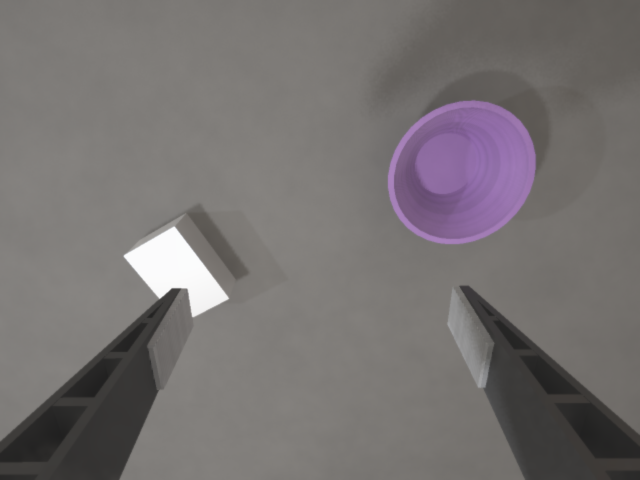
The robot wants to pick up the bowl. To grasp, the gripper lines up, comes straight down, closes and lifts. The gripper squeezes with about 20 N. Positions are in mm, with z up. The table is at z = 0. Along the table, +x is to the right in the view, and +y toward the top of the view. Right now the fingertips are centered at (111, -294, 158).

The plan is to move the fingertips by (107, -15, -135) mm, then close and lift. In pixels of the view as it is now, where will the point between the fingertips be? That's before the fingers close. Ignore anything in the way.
(482, 212)

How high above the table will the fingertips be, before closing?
23 mm

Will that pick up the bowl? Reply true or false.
false

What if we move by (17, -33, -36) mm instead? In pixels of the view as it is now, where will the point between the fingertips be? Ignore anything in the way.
(357, 325)

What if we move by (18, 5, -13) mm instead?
(368, 274)

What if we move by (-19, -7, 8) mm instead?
(262, 337)

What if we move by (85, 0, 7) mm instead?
(577, 317)

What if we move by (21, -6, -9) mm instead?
(376, 307)

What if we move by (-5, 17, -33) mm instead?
(307, 223)

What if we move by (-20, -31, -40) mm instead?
(277, 316)

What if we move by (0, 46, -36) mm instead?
(320, 150)
